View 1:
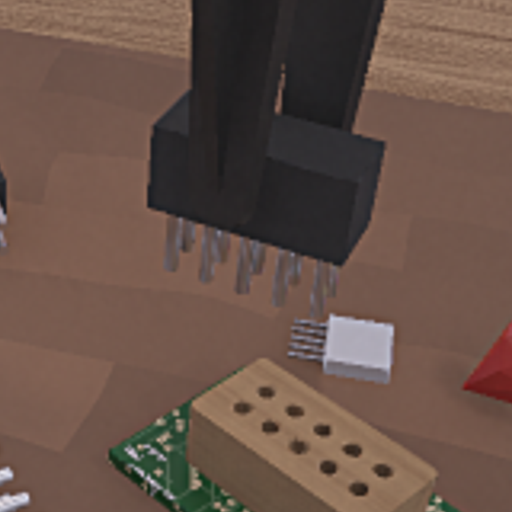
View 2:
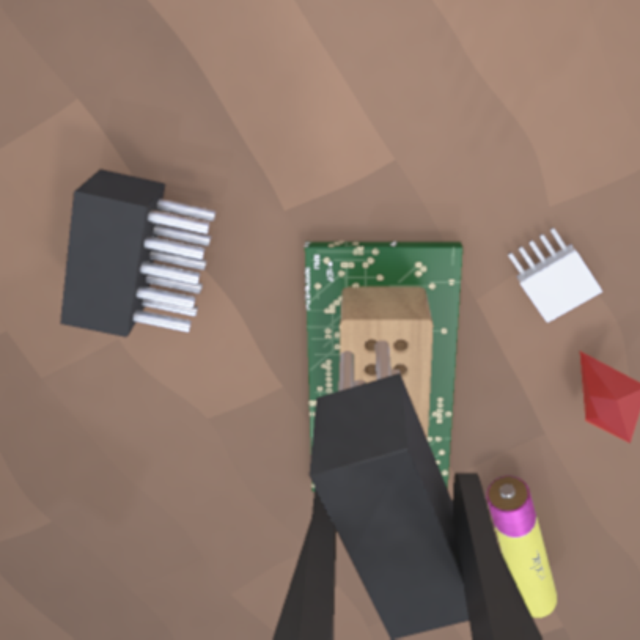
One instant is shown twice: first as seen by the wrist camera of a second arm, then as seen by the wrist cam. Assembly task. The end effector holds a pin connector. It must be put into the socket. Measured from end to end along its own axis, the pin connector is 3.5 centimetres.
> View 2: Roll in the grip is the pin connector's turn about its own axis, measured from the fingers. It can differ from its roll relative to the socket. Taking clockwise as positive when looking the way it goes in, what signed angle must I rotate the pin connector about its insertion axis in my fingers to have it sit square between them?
20°
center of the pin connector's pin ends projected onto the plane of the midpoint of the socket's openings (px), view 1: (234, 388)
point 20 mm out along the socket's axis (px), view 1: (324, 365)
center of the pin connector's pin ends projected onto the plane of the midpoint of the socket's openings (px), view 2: (383, 329)
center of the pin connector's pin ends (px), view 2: (388, 408)
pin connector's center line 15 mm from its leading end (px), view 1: (257, 219)
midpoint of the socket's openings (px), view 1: (311, 437)
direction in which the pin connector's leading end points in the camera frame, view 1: [-0.03, 0.78, 0.62]
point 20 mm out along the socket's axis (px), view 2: (389, 449)
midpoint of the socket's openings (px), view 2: (385, 394)
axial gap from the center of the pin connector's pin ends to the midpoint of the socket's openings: 29.9 mm
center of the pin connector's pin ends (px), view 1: (249, 280)

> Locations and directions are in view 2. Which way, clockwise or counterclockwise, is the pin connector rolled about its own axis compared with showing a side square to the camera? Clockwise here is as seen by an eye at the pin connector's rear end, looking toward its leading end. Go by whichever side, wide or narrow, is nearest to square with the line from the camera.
counterclockwise

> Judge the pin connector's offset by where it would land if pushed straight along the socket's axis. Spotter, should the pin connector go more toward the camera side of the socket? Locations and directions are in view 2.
No

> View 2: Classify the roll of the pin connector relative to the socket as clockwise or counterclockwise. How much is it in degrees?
20° counterclockwise

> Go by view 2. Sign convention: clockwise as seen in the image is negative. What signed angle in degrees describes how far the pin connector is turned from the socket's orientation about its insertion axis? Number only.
20

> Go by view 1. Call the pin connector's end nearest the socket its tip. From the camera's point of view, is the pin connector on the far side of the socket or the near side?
The far side

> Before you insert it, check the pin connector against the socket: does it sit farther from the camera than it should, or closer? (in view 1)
Farther
